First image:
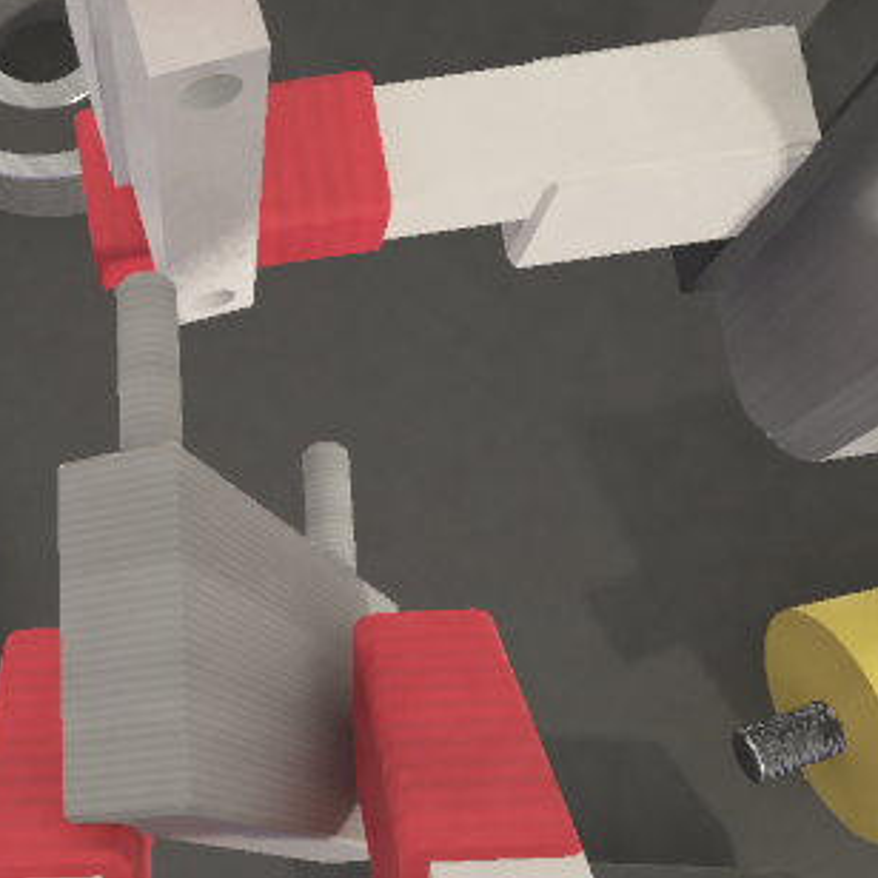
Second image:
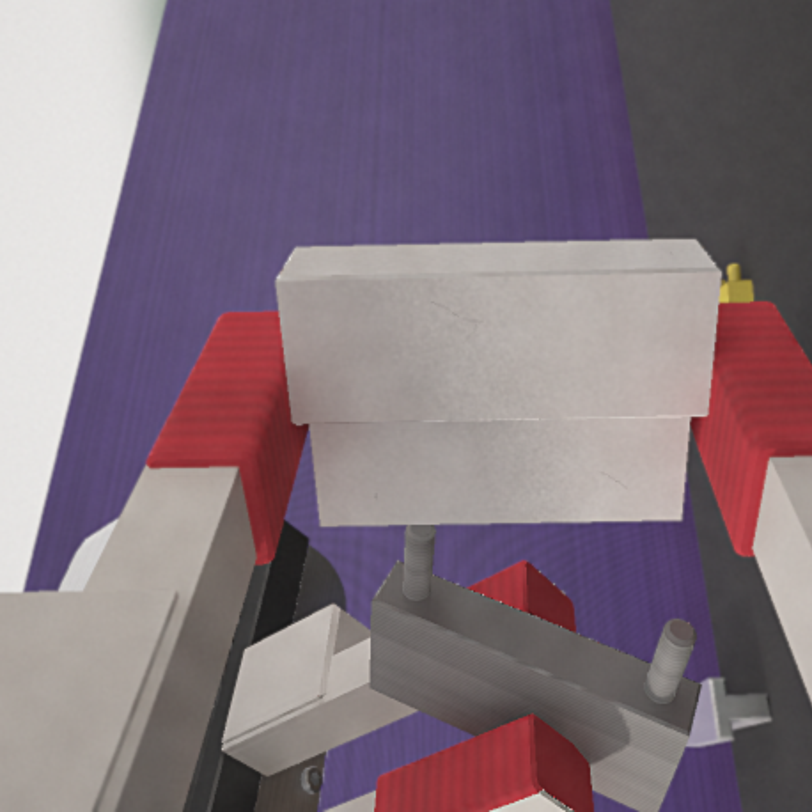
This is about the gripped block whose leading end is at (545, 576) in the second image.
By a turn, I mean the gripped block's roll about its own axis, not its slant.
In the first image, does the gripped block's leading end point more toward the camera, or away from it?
Away
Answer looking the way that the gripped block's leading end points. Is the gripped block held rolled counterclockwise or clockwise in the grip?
Counterclockwise
